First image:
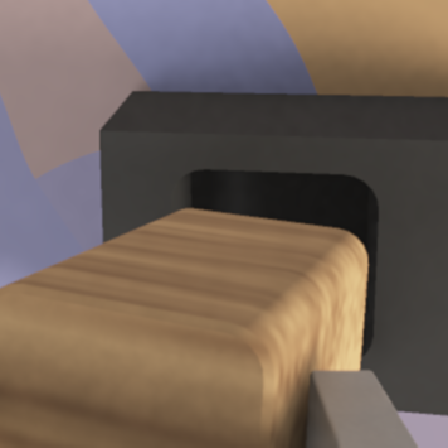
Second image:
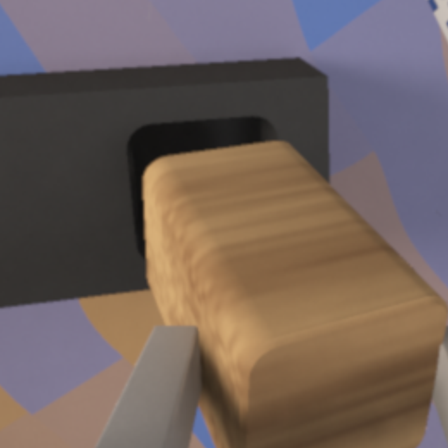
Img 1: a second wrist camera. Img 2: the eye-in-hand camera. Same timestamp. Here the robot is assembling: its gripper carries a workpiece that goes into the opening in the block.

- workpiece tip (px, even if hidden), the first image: (256, 320)
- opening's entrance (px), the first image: (271, 268)
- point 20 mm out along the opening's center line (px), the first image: (267, 310)
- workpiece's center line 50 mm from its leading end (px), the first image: (158, 412)
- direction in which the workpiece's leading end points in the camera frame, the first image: [0.41, -0.05, 0.91]
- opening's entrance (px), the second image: (207, 191)
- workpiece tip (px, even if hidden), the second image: (221, 215)
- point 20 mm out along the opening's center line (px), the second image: (213, 217)
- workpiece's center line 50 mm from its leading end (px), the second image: (305, 345)
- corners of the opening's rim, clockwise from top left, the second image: (124, 125), (277, 113), (281, 250), (138, 267)
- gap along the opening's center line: 22.2 mm
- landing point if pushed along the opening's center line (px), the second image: (213, 187)
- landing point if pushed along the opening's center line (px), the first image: (263, 272)
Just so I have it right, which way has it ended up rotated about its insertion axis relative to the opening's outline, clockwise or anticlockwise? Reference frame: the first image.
Clockwise
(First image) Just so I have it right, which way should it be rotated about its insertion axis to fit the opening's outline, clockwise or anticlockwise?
Anticlockwise
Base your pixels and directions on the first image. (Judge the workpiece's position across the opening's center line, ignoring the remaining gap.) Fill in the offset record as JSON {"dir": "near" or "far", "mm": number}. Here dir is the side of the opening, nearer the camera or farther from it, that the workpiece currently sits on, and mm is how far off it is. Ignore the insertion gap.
{"dir": "far", "mm": 1.2}
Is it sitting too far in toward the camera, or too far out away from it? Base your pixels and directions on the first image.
Too far out away from it
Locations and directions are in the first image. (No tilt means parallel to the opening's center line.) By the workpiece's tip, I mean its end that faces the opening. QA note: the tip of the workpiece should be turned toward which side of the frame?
Left
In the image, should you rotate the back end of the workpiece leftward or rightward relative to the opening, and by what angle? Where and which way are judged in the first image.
Rightward, 13.4°
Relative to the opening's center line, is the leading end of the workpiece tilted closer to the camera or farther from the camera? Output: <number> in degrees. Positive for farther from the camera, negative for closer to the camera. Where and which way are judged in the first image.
9.4
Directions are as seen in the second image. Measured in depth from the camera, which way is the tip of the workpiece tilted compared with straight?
Toward the camera
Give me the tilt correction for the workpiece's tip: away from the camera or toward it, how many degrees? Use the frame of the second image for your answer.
Away from the camera, 12.8°
